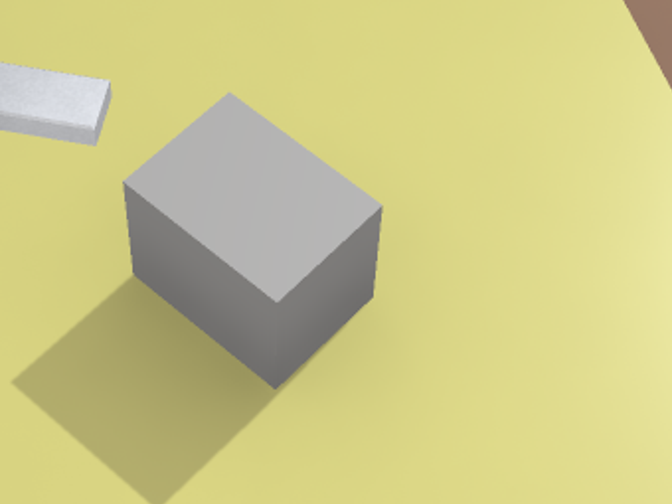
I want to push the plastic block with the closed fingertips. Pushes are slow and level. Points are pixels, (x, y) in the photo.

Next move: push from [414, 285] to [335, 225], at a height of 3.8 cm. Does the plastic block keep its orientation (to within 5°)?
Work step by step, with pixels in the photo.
In the photo, it goes mostly left.
The center of mass is at [252, 241]. Projected to the push's height, it's at [252, 205].
The push's line passes above the center of mass.
Pushing left, above the center of mass, turns it counterclockwise.
Answer: No.
